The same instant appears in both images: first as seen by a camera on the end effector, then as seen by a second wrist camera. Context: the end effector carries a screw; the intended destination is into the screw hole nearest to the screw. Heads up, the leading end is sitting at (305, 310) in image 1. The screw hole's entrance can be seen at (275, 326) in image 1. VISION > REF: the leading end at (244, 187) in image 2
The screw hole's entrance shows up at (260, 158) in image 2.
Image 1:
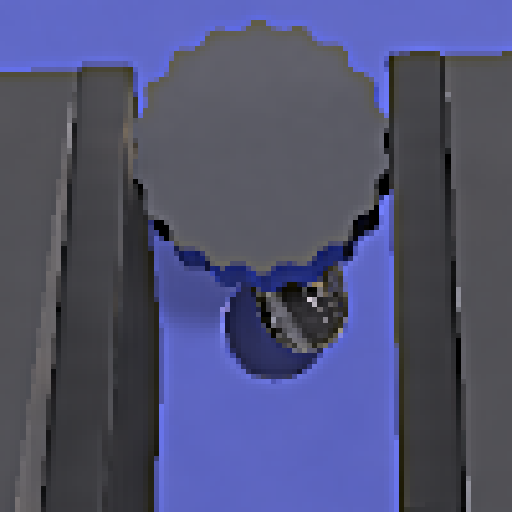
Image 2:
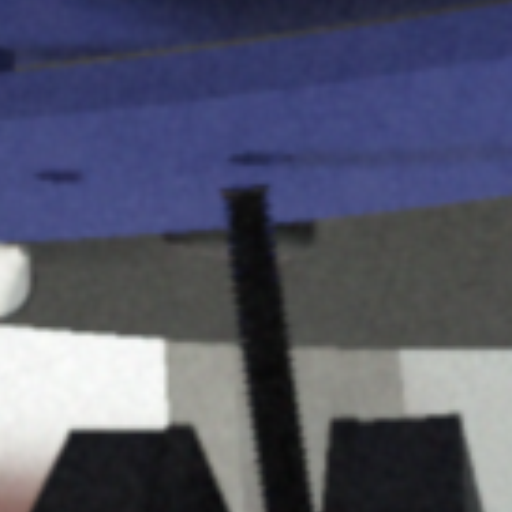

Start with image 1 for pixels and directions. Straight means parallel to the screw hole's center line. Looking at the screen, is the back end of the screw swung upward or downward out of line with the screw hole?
upward
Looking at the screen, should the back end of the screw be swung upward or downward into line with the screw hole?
downward
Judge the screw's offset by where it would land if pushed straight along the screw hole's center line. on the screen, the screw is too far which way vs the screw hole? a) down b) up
b
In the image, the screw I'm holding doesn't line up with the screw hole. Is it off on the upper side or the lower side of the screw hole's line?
upper
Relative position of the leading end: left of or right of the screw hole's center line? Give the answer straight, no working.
right
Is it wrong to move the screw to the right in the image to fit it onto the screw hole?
Yes
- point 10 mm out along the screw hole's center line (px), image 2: (268, 295)
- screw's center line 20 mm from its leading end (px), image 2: (280, 452)
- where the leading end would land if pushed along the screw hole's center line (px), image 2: (243, 162)
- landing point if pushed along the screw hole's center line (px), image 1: (307, 309)
